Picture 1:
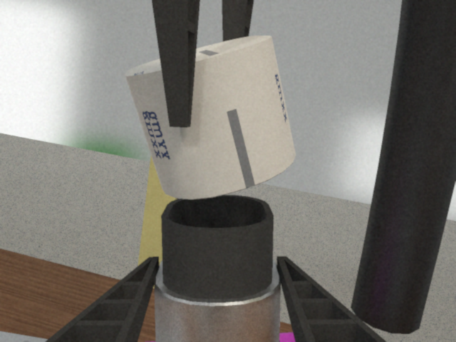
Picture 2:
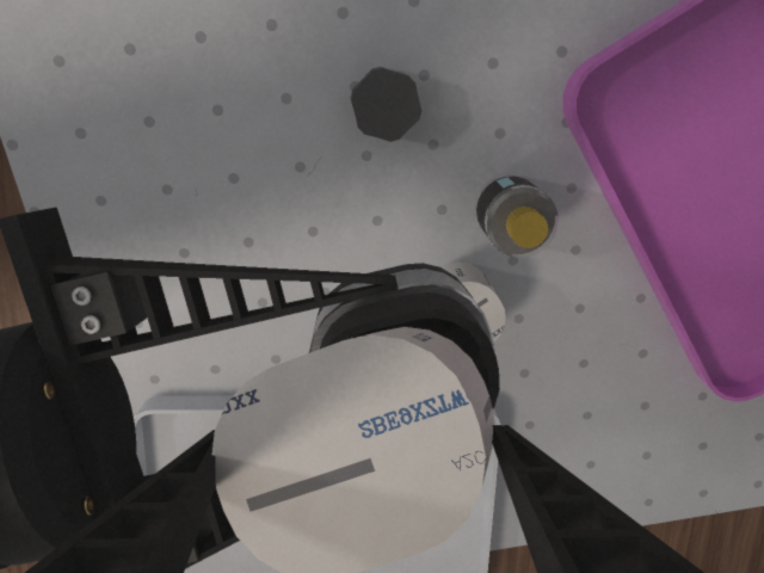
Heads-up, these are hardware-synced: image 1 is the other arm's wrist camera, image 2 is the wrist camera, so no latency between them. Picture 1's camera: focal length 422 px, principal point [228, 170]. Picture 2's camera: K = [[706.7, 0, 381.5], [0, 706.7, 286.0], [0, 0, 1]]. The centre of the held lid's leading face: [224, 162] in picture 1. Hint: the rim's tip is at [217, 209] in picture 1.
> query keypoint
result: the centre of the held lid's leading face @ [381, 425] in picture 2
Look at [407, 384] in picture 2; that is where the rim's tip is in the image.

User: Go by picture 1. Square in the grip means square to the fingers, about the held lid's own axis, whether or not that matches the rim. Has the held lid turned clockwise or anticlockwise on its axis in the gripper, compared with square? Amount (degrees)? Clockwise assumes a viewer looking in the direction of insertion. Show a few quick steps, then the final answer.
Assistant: Across its leading end, its midline runs from [161, 180] to [285, 144]
Square in the fingers, that would run from [164, 173] to [288, 150]
So it's rolled about 20° anticlockwise
Answer: anticlockwise, 20°
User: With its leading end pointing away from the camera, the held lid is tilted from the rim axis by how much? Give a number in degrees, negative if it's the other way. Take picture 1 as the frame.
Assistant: 11
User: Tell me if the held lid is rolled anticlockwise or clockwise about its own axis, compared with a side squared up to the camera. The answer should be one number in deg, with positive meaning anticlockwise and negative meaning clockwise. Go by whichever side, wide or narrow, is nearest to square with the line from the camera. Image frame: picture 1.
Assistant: 5
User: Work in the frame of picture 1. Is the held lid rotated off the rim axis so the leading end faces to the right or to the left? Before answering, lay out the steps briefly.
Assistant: Leading end at [224, 162]
30 mm back along its center line: [198, 65]
If it were straight, that would be at [224, 62]
The difference has a component of 25.4 px to the left
At about 3.43 px/mm, that's 25.4 / 3.43 = 7.4 mm
Its back end leans asin(7.4 / 30) = 14° that way, so its leading end points to the right
Answer: right
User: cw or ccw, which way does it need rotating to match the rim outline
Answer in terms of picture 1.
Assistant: cw
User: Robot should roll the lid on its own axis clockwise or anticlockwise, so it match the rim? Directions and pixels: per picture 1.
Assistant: clockwise
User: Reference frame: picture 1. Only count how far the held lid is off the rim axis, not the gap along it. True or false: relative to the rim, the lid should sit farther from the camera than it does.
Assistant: True
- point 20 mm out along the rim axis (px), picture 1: [217, 150]
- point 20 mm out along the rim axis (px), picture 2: [412, 413]
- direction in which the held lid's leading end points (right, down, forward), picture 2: [0.21, 0.01, 0.98]
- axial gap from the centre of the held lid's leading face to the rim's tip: 17.1 mm
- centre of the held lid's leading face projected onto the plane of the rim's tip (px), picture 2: [379, 399]
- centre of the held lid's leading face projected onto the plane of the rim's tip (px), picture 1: [224, 215]
